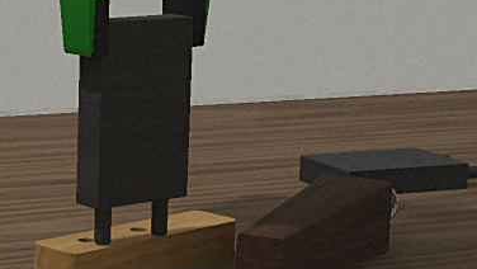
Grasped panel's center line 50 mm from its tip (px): [135, 85]
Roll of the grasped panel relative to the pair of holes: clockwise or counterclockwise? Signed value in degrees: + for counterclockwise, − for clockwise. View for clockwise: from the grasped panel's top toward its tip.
-5
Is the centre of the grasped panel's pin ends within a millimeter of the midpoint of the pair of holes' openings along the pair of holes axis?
Yes
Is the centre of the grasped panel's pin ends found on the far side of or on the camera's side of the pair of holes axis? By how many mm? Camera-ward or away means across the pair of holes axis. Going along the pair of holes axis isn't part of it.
Camera's side, 5.6 mm
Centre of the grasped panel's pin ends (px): [131, 238]
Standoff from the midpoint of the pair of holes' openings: 0.2 mm
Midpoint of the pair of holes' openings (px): [112, 234]
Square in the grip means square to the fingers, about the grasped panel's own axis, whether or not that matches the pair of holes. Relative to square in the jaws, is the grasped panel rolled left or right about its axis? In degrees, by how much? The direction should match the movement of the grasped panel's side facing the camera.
Left, 5 degrees
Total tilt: 0 degrees
